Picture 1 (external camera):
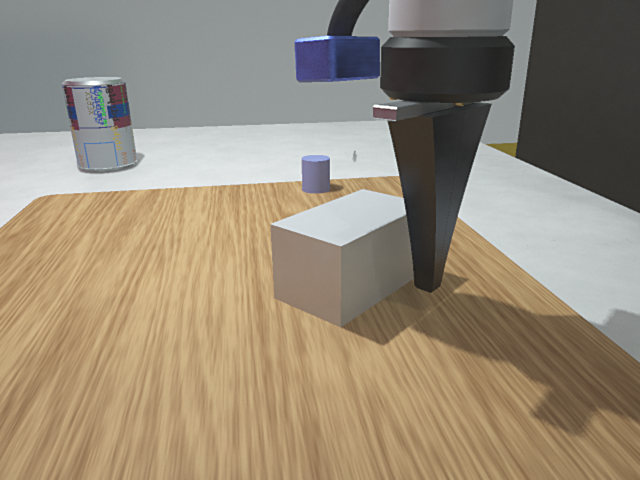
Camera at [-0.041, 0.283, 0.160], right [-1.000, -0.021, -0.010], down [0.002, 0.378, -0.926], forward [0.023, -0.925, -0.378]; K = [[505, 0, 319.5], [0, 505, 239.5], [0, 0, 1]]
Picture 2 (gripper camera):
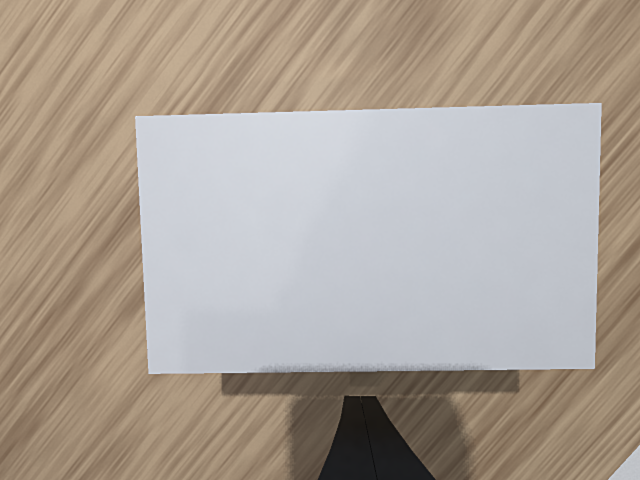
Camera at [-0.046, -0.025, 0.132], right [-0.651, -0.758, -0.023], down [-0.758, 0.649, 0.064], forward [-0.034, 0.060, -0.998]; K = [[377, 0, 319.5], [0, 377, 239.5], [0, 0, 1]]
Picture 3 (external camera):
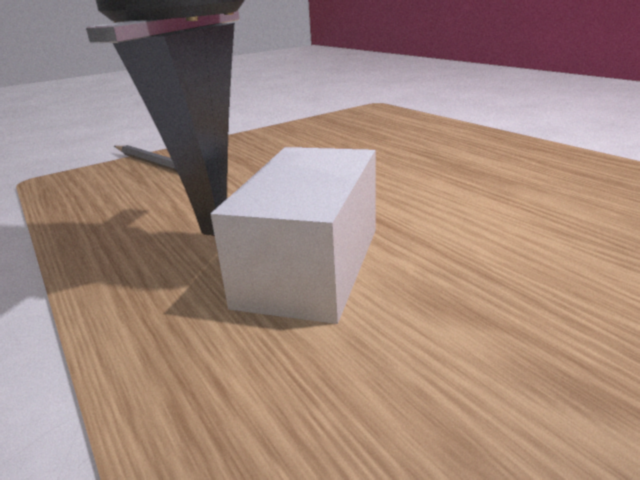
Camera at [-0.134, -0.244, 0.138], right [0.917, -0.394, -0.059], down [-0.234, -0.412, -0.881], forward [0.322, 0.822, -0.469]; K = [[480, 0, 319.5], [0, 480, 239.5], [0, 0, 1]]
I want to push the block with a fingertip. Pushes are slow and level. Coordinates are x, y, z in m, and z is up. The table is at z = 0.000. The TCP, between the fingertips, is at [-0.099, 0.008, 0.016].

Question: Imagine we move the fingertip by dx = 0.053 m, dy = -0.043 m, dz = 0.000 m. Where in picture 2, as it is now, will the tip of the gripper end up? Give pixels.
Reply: [353, 195]

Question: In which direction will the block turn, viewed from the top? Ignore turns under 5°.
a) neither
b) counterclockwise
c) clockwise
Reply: a

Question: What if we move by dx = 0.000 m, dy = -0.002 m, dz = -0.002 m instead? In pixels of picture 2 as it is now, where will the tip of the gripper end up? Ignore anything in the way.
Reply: [363, 405]

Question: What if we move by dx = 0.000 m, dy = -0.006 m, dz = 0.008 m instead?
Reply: [376, 415]
